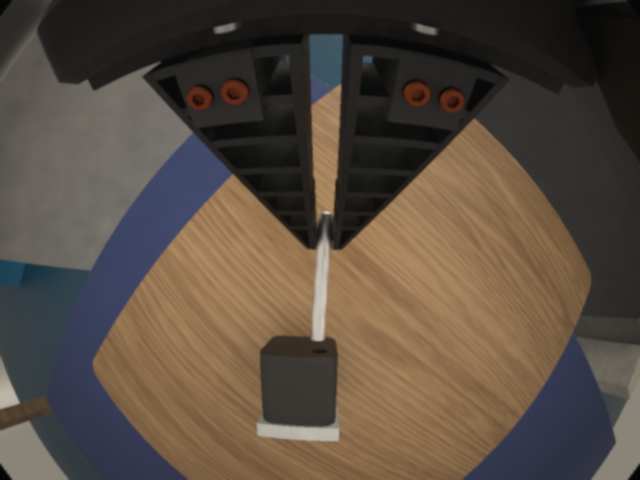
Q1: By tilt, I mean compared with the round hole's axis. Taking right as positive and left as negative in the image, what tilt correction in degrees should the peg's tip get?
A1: 3.0°
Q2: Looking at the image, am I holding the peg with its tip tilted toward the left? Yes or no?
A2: Yes
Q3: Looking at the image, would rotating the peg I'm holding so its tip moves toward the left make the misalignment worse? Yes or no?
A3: Yes
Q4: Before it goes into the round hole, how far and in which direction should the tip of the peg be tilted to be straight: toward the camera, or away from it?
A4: 8.6° toward the camera
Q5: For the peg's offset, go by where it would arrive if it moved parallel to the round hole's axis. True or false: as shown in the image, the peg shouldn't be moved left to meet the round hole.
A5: True
